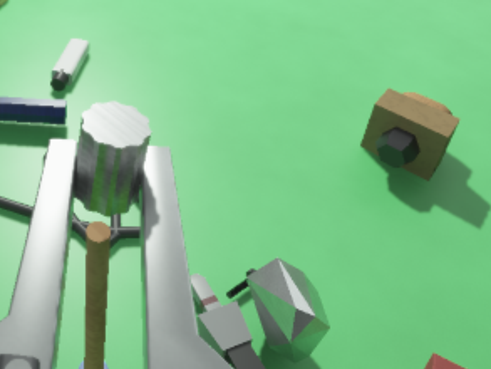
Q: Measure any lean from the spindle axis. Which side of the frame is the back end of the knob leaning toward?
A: Right

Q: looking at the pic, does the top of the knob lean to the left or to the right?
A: right

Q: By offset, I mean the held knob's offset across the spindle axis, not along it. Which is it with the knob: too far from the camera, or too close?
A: Too far from the camera, 3.0 mm.

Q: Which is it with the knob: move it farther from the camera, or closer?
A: Move it closer to the camera, 3.0 mm.

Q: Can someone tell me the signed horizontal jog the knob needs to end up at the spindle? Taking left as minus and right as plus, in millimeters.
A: -1.3 mm

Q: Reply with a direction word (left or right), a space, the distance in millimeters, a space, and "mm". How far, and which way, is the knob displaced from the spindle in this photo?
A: right 1.3 mm

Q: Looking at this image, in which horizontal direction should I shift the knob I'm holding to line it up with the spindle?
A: To the left.

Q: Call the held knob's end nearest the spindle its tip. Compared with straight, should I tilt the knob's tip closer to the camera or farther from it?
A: Farther from the camera.
